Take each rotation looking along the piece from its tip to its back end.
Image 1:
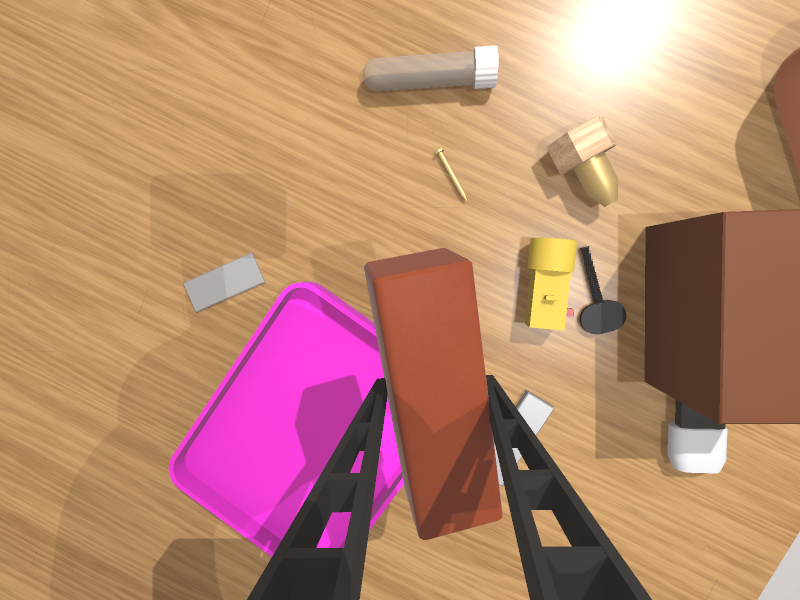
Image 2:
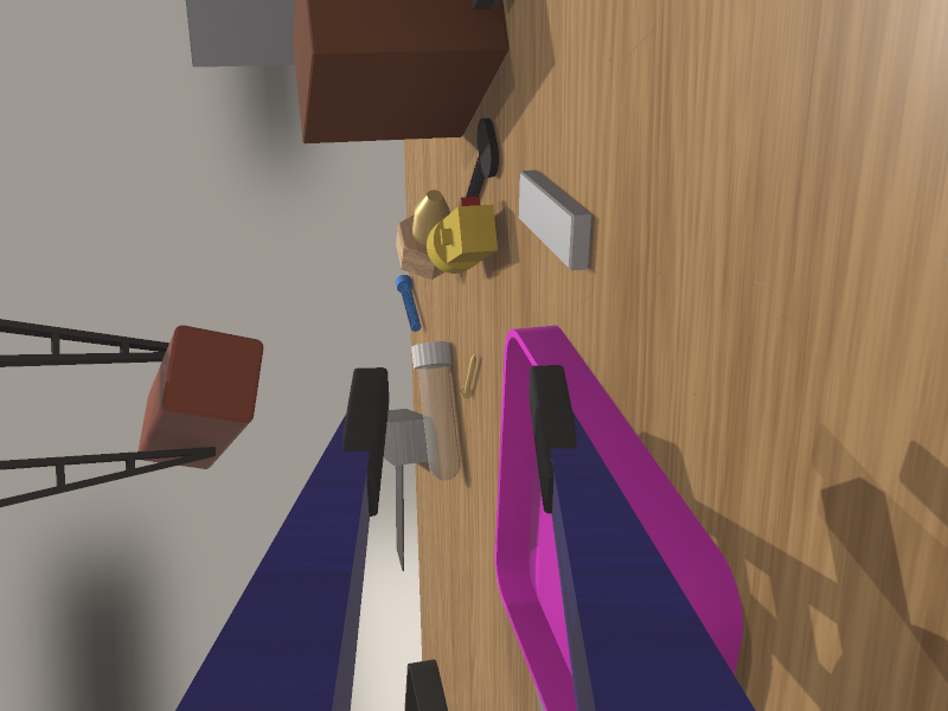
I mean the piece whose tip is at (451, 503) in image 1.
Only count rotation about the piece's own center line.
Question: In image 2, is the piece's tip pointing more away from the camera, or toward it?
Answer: toward

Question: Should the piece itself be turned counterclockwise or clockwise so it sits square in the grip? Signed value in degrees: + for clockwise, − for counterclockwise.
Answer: -13.1
